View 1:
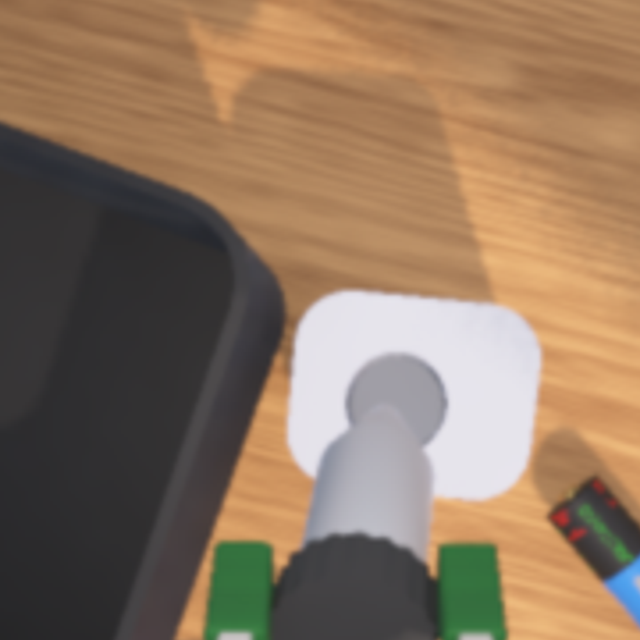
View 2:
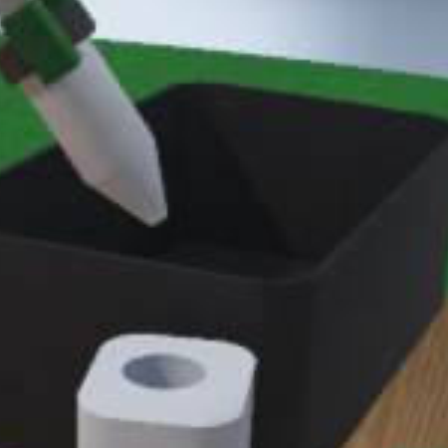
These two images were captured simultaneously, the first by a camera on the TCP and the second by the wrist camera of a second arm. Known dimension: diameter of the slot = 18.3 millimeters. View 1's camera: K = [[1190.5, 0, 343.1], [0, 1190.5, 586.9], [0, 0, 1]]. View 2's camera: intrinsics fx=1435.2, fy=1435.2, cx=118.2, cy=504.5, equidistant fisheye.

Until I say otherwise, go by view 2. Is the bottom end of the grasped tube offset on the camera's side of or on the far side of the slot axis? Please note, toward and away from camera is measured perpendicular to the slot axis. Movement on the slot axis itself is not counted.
Far side
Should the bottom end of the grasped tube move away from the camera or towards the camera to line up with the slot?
Towards
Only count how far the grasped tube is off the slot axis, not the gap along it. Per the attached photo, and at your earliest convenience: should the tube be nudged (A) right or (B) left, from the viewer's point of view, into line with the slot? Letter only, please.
A
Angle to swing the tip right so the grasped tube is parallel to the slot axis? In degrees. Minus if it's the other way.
-34.1
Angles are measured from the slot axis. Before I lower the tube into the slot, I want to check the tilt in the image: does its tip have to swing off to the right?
No
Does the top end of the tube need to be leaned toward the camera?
Yes
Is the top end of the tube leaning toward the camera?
No
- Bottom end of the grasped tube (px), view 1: [384, 416]
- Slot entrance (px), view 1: [396, 403]
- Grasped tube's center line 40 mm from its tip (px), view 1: [358, 595]
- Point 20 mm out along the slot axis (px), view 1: [395, 401]
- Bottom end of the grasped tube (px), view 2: [158, 220]
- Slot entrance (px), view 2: [164, 371]
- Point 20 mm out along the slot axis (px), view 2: [167, 284]
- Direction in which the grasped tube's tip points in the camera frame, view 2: [0.54, 0.78, 0.32]
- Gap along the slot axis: 33.6 mm
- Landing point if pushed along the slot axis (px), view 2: [153, 367]
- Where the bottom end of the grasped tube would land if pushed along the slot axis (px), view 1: [388, 416]
